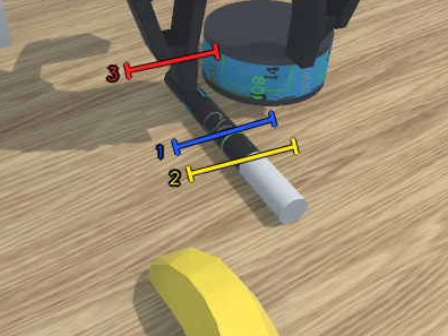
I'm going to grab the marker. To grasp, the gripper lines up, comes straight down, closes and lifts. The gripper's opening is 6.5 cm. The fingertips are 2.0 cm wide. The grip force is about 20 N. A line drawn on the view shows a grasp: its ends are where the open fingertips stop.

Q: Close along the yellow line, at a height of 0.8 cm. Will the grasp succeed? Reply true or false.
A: true
